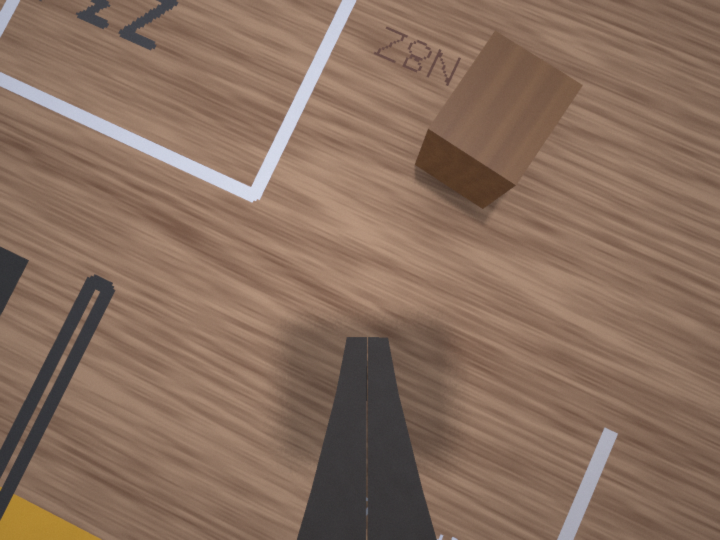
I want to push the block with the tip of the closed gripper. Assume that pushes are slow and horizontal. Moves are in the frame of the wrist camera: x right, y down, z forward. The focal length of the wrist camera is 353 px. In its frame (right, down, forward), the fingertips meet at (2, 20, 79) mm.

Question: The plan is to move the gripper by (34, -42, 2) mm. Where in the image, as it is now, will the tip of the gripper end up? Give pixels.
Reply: (516, 172)

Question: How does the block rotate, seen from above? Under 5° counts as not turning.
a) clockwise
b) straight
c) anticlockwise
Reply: c
